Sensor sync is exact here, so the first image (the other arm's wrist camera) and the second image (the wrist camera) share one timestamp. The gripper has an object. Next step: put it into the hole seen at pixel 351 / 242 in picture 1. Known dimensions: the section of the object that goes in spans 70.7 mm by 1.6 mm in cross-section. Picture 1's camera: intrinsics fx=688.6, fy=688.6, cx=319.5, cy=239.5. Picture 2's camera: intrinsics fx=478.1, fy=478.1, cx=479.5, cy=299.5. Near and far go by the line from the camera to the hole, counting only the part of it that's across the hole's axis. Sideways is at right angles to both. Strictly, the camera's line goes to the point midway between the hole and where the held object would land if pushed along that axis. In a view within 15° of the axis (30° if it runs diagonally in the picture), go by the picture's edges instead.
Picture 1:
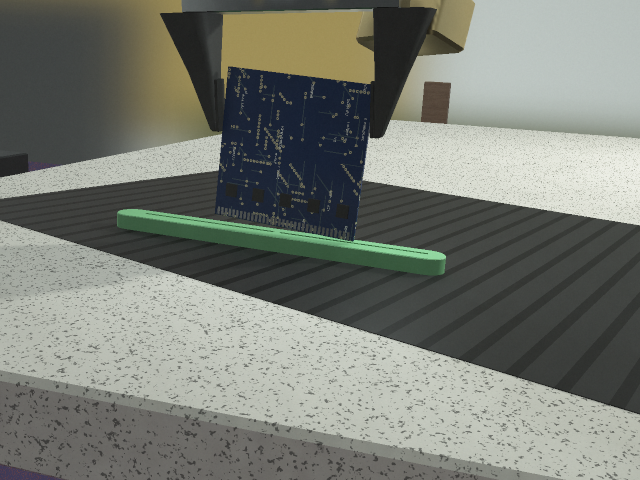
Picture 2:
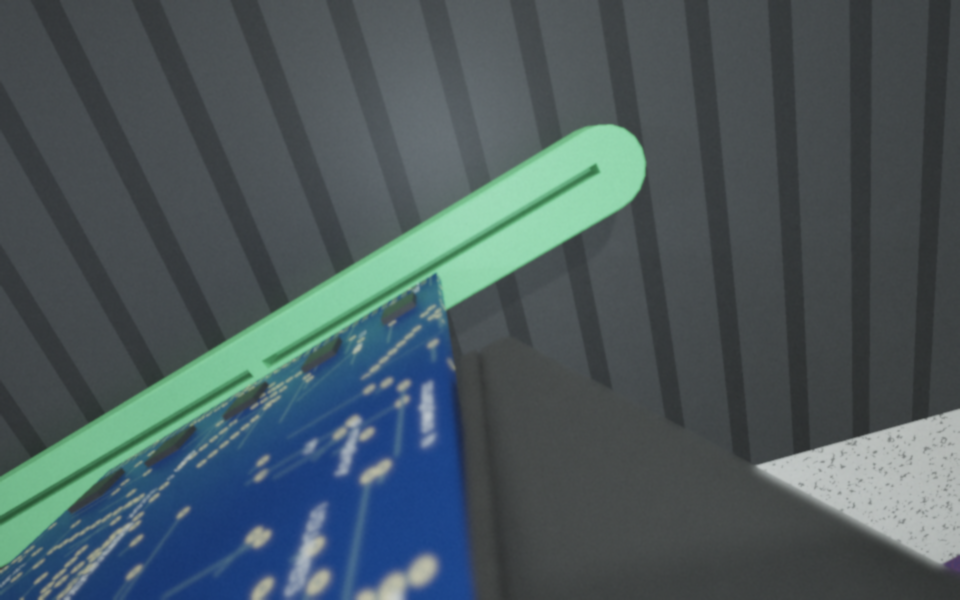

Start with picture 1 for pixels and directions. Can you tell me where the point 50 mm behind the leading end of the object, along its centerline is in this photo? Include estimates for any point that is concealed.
[294, 119]

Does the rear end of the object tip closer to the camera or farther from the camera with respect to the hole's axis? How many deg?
Farther, 1 degree

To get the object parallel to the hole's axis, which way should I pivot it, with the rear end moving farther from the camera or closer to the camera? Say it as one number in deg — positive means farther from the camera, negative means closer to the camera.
-1

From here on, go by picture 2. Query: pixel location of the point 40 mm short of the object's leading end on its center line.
[153, 532]

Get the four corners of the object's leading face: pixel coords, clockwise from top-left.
[116, 465], [429, 275], [434, 283], [122, 471]

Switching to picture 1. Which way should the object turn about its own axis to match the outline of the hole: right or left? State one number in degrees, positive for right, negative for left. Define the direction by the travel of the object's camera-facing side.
0

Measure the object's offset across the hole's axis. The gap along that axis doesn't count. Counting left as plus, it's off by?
32 mm

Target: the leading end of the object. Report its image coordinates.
[282, 227]

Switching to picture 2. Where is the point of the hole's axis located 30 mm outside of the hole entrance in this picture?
[418, 332]

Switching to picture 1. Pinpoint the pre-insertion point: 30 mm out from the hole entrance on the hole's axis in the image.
[355, 177]

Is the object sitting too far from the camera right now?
Yes

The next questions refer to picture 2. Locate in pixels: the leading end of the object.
[273, 375]

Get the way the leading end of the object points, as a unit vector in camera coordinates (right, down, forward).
[-0.11, -0.25, 0.96]

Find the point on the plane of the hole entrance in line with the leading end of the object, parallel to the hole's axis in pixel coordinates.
[279, 367]

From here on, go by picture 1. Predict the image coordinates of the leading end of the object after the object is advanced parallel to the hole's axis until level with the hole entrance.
[281, 233]

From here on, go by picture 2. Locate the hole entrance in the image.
[425, 270]

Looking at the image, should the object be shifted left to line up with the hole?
No
